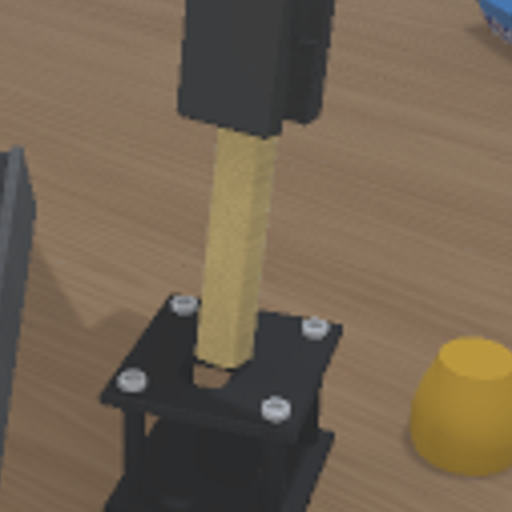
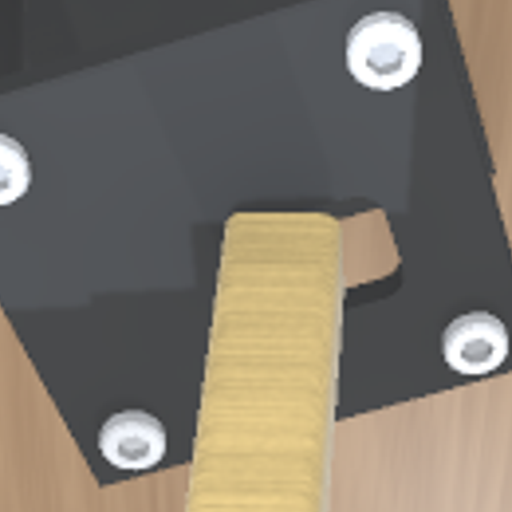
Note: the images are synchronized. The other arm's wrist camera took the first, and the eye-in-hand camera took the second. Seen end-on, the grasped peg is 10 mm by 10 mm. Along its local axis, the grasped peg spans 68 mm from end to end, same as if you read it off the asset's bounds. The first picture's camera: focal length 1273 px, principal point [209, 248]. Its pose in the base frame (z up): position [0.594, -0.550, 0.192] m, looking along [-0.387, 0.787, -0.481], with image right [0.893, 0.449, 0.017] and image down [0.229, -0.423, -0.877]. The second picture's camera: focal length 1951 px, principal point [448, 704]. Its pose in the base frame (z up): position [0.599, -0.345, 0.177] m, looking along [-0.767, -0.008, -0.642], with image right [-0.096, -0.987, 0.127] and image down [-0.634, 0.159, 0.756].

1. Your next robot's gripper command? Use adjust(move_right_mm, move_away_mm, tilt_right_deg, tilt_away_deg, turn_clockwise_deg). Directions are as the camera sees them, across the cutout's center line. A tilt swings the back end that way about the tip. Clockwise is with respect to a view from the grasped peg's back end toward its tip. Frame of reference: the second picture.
adjust(4.1, 2.3, 8, 1, -15)
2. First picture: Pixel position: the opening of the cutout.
[205, 370]
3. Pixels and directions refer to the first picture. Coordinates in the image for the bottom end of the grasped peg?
[223, 355]
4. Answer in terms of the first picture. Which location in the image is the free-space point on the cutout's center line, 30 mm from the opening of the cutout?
[207, 251]
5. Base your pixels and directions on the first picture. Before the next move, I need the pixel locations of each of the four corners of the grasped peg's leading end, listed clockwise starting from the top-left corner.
[192, 355], [216, 341], [255, 354], [231, 370]
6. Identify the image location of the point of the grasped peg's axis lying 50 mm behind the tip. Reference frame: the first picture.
[247, 139]
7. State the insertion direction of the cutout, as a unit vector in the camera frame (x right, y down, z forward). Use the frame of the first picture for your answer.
[-0.02, 0.88, 0.48]
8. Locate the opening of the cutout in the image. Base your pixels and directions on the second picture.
[332, 259]
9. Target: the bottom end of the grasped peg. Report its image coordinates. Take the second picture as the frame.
[285, 261]
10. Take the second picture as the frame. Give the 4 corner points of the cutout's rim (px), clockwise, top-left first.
[250, 226], [376, 189], [410, 291], [290, 325]
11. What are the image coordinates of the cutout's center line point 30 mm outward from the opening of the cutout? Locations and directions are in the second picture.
[366, 491]
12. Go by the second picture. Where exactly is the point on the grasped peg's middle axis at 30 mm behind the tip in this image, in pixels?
[260, 499]
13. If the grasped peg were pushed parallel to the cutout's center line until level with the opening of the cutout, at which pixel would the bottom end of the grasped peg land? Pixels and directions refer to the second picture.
[283, 243]
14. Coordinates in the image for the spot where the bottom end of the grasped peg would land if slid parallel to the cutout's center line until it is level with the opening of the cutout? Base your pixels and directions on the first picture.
[223, 364]
